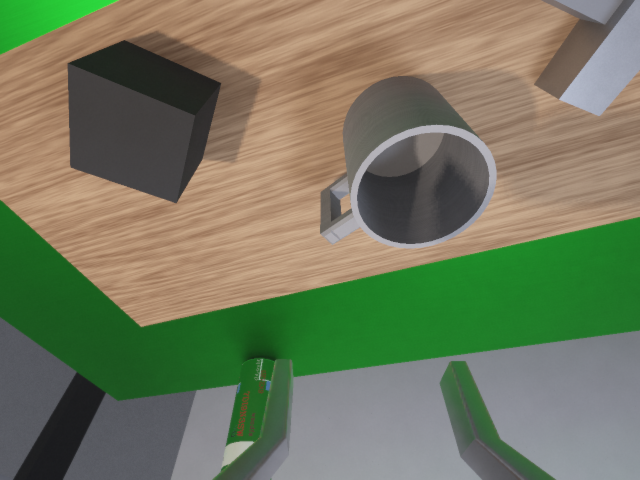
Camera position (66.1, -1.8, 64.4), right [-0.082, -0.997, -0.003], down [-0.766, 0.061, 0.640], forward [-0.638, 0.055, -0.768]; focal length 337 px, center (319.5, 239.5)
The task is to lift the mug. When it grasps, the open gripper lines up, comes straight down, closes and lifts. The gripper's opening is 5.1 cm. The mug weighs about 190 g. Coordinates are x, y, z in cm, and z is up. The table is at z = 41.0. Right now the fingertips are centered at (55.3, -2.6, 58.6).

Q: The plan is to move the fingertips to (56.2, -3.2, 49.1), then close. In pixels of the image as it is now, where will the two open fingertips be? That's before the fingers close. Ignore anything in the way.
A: (314, 195) and (409, 197)

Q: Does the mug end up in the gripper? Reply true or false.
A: true
